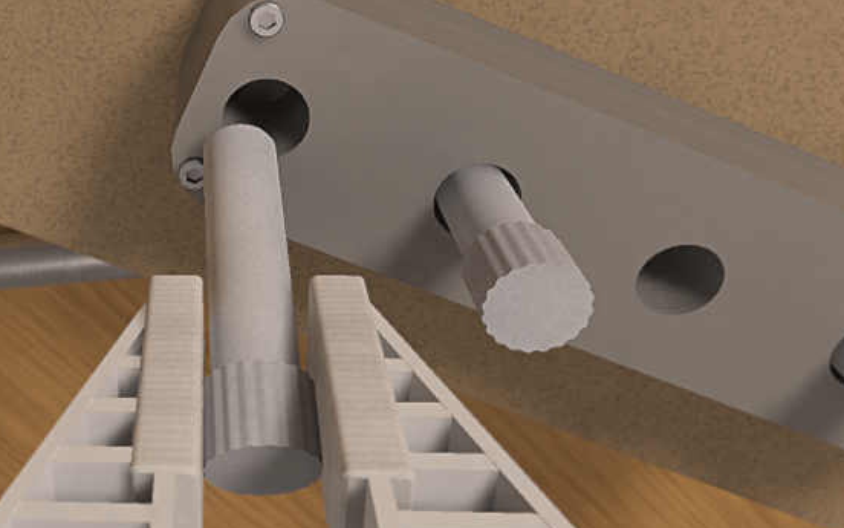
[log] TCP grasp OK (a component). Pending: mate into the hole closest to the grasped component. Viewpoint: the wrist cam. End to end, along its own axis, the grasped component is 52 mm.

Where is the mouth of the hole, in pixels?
(265, 119)
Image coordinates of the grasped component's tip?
(238, 146)
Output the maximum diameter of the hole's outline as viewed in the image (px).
88
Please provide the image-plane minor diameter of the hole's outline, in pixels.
79
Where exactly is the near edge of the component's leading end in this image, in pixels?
(236, 124)
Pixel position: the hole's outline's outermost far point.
(269, 158)
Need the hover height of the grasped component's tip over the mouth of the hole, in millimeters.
2
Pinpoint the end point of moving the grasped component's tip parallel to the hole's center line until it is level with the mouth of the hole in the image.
(238, 141)
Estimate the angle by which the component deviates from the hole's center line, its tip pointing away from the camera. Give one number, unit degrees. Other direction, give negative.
-22.0
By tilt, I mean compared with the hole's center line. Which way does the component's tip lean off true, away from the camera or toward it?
Toward
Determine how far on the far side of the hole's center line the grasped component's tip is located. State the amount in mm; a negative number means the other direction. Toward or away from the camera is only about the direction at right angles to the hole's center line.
3
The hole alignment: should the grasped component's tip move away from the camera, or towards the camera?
towards
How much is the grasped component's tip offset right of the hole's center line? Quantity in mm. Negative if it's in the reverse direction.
-5
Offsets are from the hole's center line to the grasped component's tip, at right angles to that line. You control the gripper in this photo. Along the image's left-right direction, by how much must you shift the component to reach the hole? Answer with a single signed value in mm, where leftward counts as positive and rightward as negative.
-5 mm
